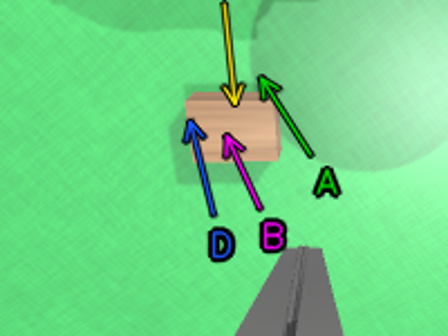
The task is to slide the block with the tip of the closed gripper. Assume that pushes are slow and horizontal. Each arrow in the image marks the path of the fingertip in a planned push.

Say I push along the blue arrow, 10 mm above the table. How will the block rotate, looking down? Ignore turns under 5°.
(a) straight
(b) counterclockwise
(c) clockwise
c
